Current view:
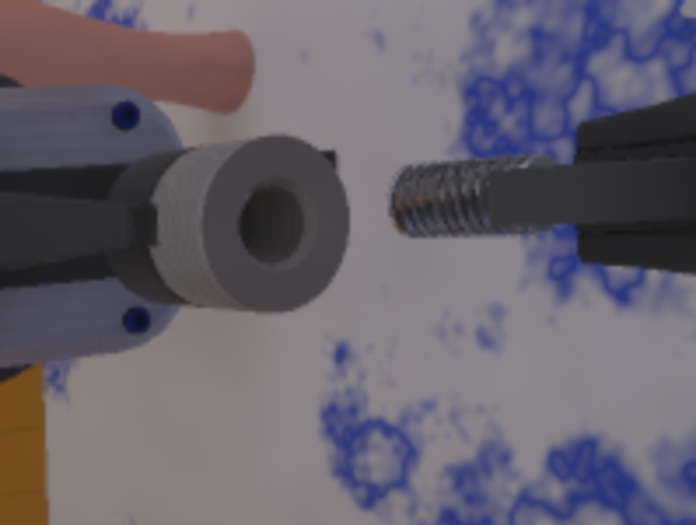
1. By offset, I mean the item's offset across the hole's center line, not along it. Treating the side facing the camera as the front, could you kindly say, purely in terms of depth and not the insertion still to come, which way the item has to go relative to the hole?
Toward the front
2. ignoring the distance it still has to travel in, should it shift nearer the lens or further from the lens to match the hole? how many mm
nearer the lens, 8.4 mm
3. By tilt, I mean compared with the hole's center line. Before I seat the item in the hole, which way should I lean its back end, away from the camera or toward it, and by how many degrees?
Toward the camera, by 8 degrees.
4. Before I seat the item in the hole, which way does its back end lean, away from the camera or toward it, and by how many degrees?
Away from the camera, by 8 degrees.
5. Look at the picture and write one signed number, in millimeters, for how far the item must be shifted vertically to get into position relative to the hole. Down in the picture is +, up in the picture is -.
+2.0 mm
